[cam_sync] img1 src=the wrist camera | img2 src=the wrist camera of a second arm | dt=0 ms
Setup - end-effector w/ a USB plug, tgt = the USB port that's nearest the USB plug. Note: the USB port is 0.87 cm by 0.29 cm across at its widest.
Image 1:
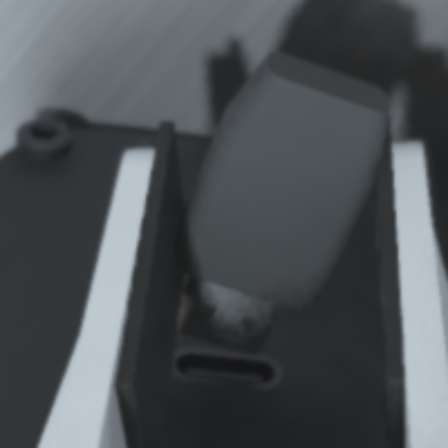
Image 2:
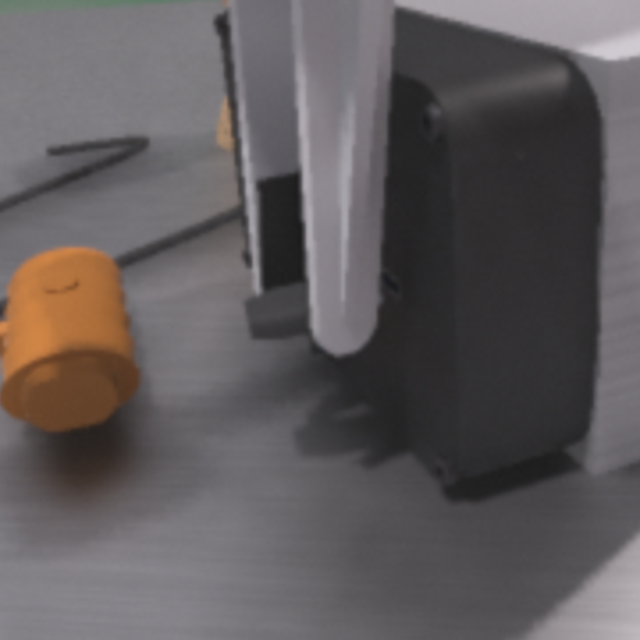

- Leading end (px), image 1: [215, 337]
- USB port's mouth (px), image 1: [225, 368]
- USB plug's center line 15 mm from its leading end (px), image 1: [277, 197]
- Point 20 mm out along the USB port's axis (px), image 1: [251, 182]
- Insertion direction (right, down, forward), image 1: [-0.14, 0.82, 0.55]
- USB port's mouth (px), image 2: [390, 282]
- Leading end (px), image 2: [379, 290]
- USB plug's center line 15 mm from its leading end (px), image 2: [304, 307]
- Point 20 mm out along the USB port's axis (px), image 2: [295, 306]
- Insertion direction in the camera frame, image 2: [0.93, -0.22, 0.28]
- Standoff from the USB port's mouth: 0.003 m
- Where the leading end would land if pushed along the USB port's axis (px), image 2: [393, 287]
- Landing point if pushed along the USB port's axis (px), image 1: [212, 363]
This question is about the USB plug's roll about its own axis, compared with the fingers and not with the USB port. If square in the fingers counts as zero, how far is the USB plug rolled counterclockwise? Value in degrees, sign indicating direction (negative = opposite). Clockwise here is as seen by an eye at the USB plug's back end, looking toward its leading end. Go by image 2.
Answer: 2.2
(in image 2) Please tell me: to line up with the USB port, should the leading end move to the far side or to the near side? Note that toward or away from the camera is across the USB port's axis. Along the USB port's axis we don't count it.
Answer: Far side
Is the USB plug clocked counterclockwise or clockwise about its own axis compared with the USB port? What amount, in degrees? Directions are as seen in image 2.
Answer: 0.0°
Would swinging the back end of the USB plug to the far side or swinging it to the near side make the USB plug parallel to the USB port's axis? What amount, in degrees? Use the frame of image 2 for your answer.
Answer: 14.5° to the near side
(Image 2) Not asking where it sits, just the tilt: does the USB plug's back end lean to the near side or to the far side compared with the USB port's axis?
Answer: Far side
